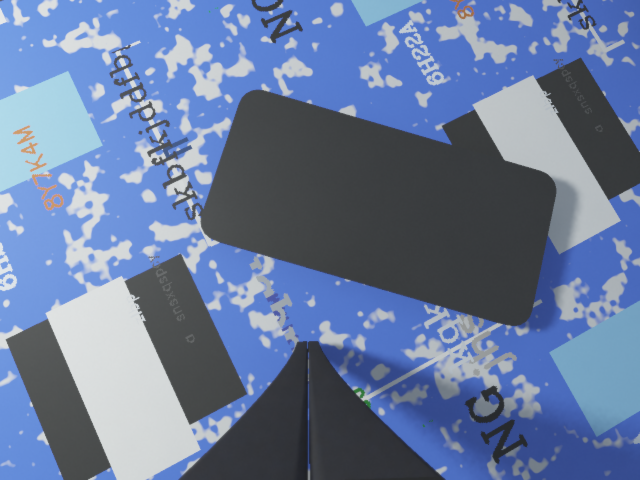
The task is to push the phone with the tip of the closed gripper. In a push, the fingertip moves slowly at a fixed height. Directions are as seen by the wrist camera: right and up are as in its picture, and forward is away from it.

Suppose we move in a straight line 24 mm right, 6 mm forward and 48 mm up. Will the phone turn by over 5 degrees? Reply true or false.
false
